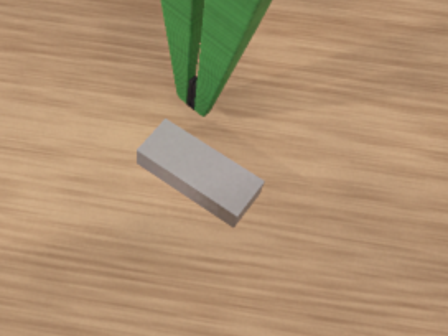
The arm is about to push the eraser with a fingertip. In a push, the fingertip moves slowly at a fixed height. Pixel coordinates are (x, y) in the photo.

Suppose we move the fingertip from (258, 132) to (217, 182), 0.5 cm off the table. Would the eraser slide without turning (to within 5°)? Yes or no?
No

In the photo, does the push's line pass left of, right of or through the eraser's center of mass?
Right of it

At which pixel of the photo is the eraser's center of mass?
(198, 172)
